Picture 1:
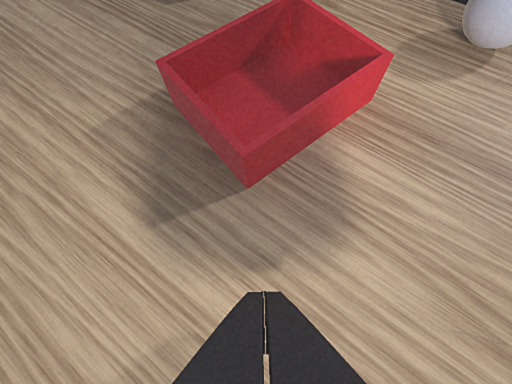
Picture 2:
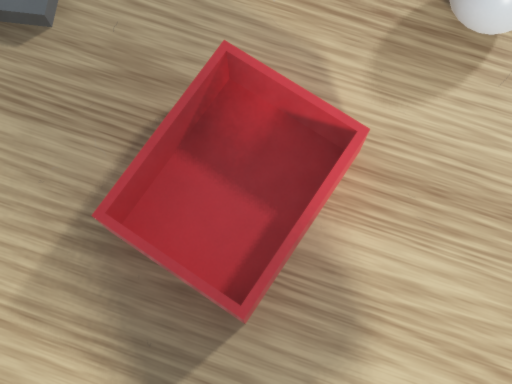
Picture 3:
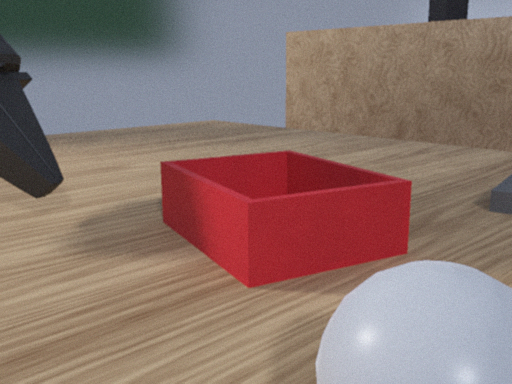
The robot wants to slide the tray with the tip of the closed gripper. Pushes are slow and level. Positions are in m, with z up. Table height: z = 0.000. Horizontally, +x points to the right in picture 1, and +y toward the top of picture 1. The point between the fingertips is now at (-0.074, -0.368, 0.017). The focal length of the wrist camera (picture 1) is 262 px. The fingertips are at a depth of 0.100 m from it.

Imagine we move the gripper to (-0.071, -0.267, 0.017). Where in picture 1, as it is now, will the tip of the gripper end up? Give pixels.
(267, 102)

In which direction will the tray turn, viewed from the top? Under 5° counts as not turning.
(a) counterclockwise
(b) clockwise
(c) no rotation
b

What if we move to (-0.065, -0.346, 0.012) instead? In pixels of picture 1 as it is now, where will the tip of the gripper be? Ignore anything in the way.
(284, 250)

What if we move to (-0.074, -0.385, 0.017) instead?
(264, 356)

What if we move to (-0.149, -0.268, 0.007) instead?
(132, 118)

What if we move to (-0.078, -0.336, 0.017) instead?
(253, 224)
